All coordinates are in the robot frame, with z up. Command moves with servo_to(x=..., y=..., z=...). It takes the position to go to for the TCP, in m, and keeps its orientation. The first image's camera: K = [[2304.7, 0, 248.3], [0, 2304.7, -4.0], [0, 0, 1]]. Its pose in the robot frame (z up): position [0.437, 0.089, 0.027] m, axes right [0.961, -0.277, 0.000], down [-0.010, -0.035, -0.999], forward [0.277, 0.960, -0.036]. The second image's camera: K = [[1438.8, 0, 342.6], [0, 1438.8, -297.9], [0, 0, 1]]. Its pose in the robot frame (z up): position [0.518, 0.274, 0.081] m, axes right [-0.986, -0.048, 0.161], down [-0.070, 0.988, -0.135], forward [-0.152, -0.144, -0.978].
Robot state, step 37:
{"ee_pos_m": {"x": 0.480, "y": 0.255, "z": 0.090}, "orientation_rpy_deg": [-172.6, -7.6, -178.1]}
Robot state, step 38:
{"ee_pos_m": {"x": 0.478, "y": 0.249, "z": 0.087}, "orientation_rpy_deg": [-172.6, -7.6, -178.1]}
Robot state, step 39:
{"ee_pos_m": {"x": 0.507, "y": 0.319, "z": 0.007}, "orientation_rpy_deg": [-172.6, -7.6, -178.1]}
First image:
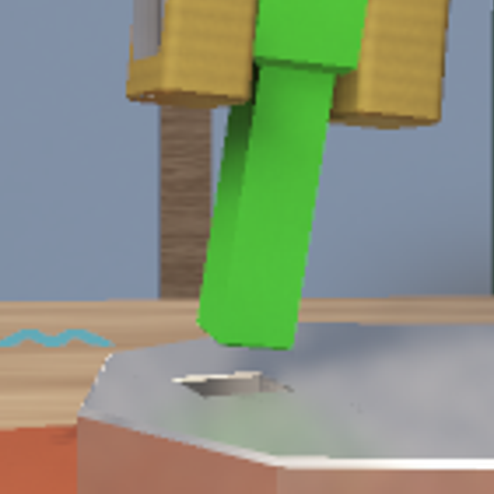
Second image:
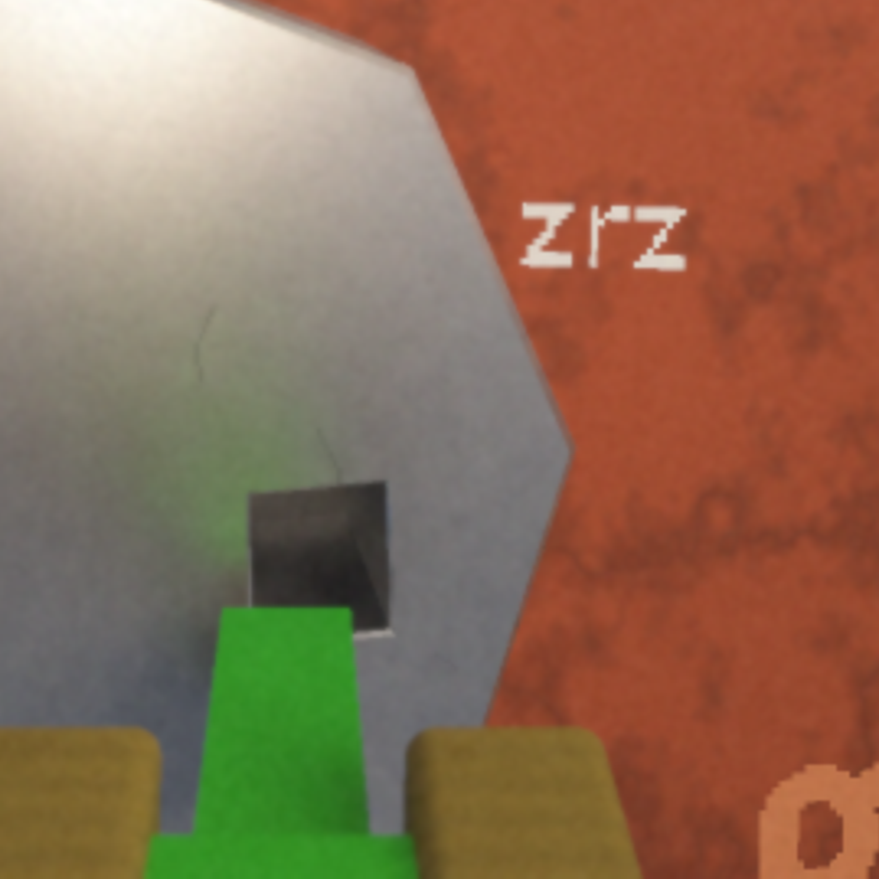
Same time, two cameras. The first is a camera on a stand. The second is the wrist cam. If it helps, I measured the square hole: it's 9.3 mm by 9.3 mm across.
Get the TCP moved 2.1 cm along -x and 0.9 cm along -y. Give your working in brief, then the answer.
Now at {"x": 0.507, "y": 0.319, "z": 0.007}
Move by {"x": -0.021, "y": -0.009, "z": 0.000}
x: 0.507 - 0.021 = 0.486
y: 0.319 - 0.009 = 0.310
z: 0.007 + 0.000 = 0.007
Final answer: servo_to(x=0.486, y=0.310, z=0.007)
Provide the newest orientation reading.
[-172.6, -7.6, -178.1]
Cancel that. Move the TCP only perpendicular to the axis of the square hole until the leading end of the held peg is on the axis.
servo_to(x=0.504, y=0.314, z=0.007)
